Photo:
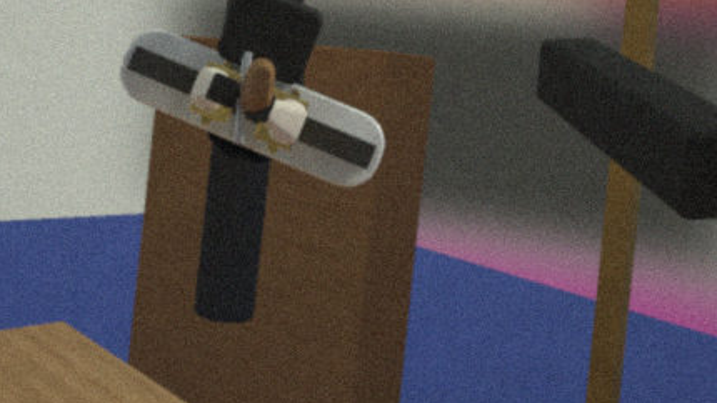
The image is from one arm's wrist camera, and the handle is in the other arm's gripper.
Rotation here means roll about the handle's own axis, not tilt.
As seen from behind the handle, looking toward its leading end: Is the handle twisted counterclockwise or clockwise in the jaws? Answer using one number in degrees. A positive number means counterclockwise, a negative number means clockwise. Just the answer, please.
-17

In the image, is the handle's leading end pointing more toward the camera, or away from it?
toward

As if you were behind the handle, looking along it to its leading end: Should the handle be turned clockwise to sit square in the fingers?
no

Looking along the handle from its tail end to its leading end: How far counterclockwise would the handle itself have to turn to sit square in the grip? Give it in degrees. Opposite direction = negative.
17

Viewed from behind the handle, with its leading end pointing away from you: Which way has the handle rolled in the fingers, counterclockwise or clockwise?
clockwise
